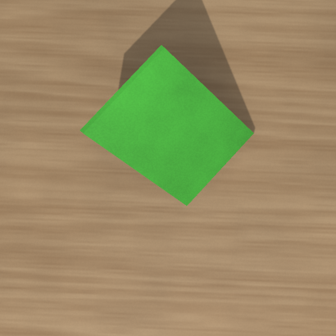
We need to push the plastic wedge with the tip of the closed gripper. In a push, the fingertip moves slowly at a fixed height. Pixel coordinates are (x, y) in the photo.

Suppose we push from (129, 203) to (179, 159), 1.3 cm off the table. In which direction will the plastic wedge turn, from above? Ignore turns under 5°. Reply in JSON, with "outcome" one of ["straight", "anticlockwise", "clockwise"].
{"outcome": "anticlockwise"}
